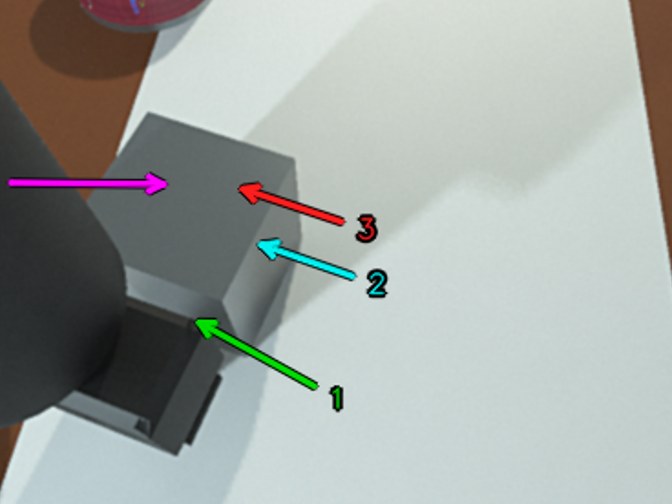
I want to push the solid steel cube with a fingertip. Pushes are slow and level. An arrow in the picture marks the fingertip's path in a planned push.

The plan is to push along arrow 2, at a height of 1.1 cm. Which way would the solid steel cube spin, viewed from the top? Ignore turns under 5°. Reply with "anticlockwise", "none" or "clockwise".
anticlockwise
